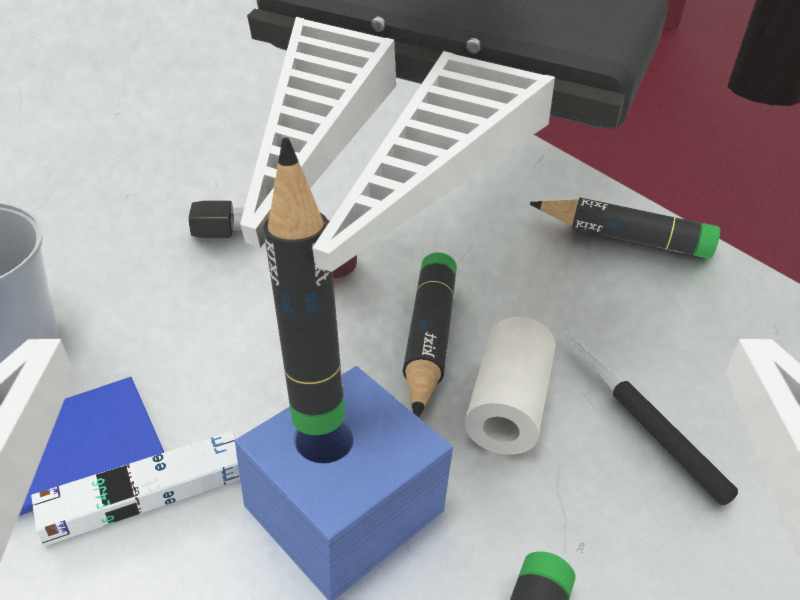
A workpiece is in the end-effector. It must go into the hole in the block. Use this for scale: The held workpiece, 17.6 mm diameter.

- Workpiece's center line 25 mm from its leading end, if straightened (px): (316, 364)

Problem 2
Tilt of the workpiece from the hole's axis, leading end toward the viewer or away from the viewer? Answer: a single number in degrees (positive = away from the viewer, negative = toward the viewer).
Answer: -4

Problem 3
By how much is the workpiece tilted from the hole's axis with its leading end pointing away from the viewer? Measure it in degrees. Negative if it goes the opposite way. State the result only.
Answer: -4
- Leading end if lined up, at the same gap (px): (324, 421)
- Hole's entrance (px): (324, 438)
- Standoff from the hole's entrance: 9.0 mm
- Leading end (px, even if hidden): (318, 417)
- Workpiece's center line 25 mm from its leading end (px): (311, 360)
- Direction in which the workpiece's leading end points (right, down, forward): [0.02, 0.80, 0.60]
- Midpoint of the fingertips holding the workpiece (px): (285, 247)
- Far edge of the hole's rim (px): (323, 416)
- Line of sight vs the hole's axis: 39°

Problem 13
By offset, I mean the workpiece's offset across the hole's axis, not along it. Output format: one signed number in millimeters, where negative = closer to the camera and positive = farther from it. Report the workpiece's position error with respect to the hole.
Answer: 1.6

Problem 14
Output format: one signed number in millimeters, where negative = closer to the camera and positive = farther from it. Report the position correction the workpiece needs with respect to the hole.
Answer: -1.6

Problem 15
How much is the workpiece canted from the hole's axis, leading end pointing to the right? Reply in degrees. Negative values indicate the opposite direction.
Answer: +3

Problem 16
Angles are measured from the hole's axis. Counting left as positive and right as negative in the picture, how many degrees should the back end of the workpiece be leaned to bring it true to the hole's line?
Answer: -3°
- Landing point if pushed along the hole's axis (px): (319, 435)
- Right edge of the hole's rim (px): (353, 437)
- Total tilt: 5°
